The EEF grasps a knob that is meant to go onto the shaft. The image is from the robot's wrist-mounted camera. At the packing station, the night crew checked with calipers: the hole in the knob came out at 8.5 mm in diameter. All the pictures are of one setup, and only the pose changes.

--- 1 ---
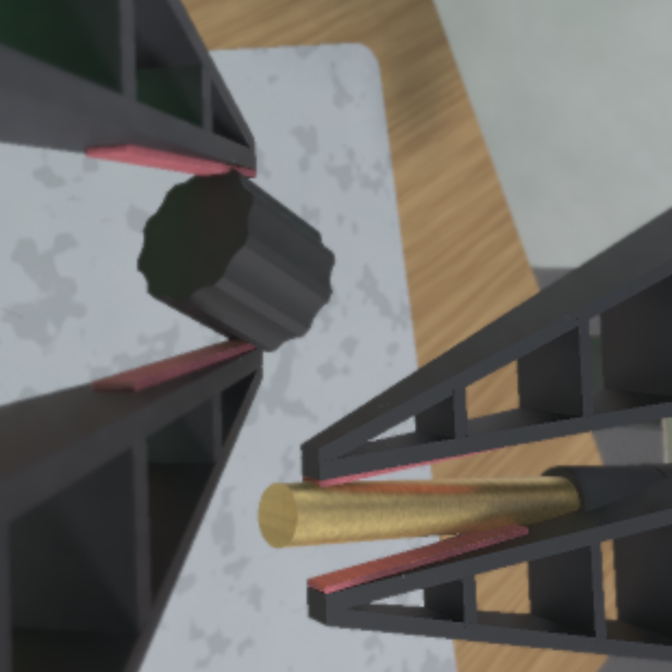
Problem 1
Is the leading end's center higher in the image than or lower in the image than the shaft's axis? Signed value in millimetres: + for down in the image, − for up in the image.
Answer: -29

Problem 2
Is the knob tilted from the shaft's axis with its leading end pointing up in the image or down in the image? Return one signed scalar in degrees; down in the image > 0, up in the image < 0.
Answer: 15.5
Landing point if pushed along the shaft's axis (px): (299, 290)

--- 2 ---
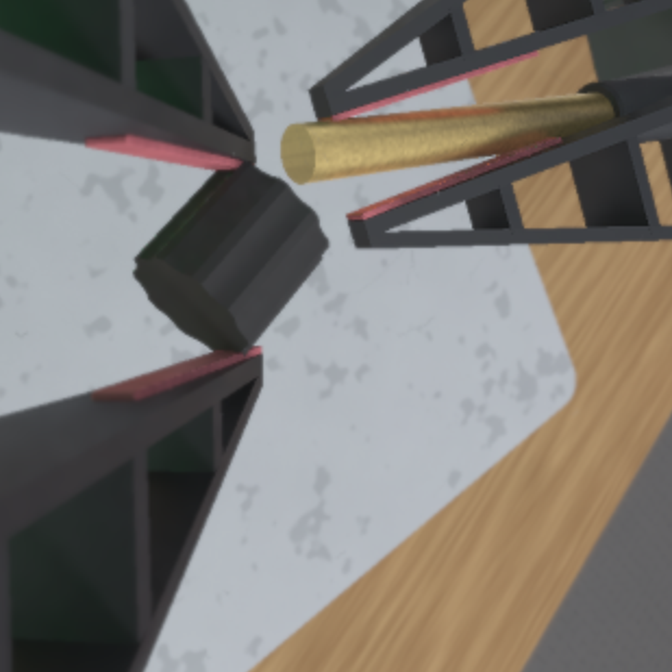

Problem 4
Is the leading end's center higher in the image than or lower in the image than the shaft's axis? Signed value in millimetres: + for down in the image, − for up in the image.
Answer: 7

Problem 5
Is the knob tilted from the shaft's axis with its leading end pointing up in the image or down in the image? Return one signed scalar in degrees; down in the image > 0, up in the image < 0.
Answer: -34.9
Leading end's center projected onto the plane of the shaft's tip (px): (305, 207)

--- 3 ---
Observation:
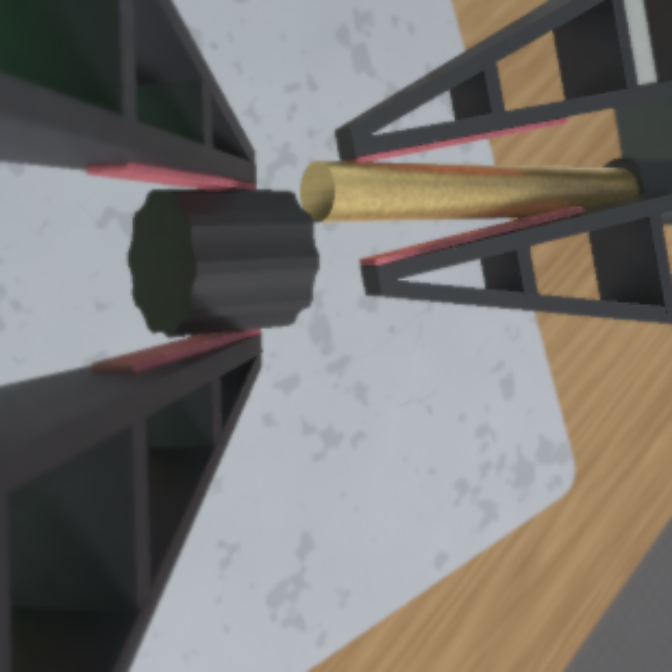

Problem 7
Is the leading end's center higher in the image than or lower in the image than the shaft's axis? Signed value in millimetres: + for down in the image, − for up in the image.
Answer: 9

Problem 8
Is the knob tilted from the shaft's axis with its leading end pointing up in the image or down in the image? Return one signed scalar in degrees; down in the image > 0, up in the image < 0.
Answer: -0.2
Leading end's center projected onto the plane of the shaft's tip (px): (310, 255)

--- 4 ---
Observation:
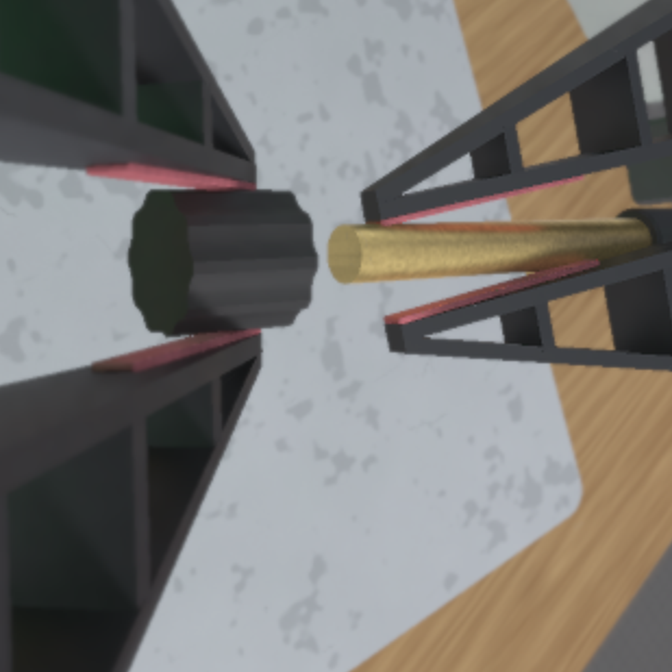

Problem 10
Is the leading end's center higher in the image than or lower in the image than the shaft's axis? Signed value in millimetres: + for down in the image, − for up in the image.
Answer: 0

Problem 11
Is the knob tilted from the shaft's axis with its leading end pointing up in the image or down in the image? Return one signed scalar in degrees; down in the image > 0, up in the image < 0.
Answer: 0.0
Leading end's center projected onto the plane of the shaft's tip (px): (343, 254)

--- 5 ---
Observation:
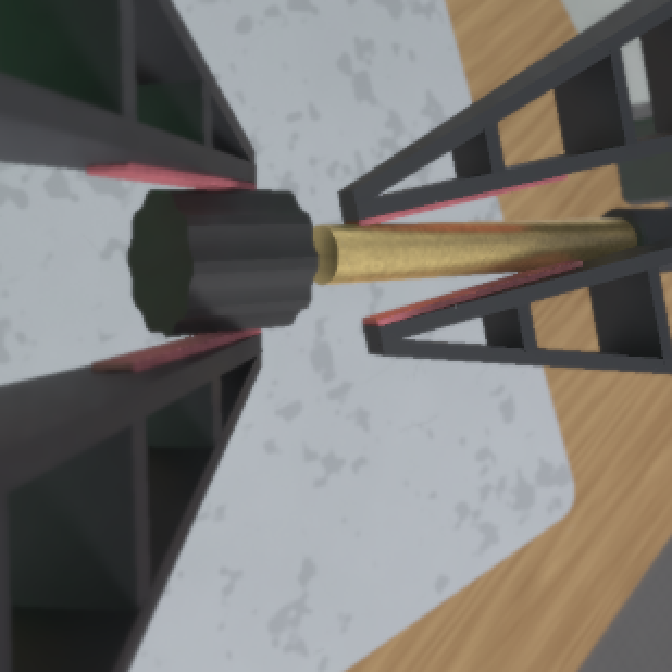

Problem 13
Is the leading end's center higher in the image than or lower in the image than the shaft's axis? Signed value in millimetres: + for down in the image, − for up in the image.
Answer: 0

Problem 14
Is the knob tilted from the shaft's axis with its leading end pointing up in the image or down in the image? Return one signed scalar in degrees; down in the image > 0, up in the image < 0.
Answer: 0.0
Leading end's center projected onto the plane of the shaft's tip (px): (320, 255)

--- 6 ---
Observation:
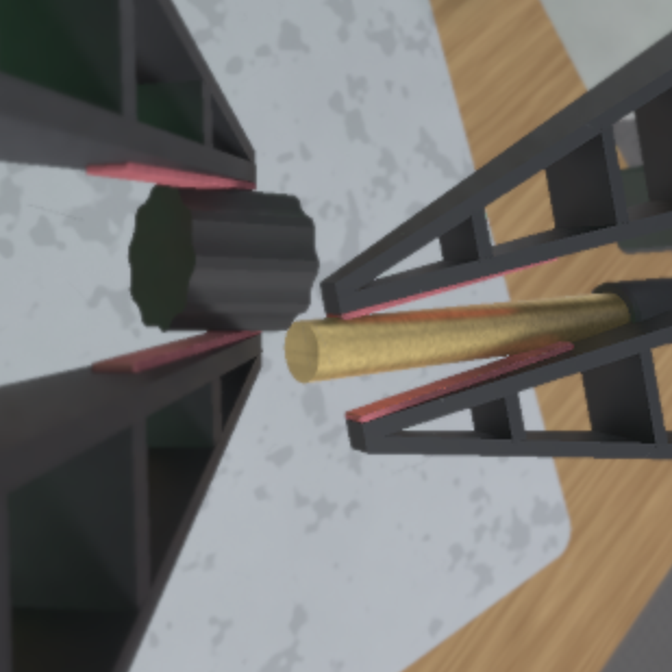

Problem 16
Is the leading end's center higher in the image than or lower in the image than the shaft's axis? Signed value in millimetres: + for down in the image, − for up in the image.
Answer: -12

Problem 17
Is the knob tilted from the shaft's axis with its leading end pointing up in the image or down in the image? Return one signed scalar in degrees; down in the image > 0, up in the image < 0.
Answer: 4.2
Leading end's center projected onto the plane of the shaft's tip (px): (292, 260)

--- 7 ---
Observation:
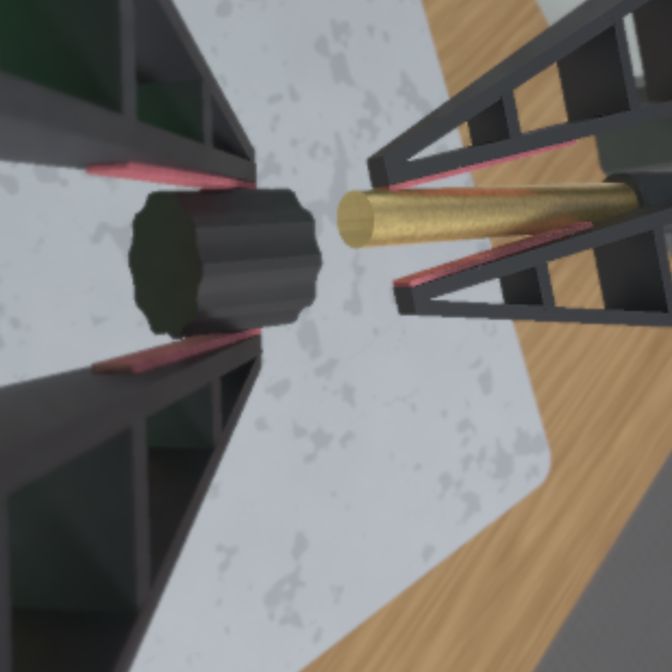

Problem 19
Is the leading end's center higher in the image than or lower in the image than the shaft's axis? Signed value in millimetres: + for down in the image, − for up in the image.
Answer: 4

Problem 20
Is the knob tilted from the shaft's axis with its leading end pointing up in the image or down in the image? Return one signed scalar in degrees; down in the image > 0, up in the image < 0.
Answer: 0.0
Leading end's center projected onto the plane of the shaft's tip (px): (357, 249)

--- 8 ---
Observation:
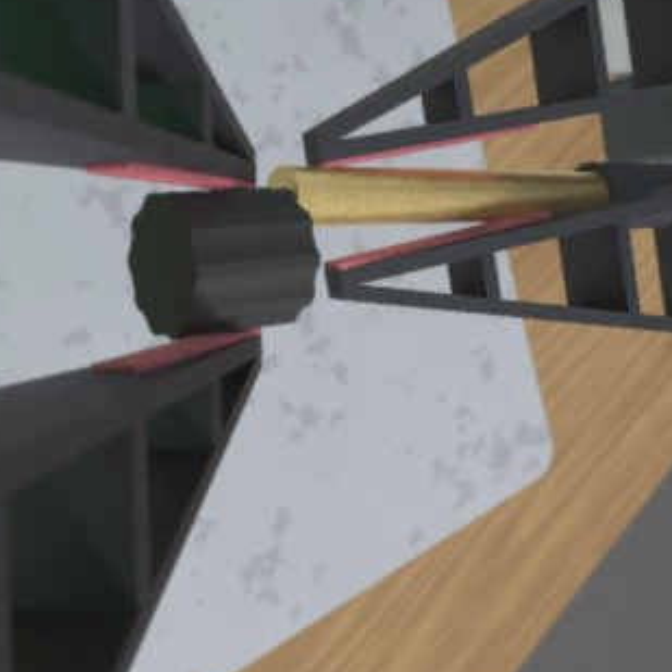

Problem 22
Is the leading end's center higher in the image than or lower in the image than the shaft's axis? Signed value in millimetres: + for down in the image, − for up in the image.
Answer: 8

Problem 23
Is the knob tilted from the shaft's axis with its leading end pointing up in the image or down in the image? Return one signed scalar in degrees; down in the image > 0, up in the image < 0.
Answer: -2.6
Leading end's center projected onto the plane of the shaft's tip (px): (288, 254)
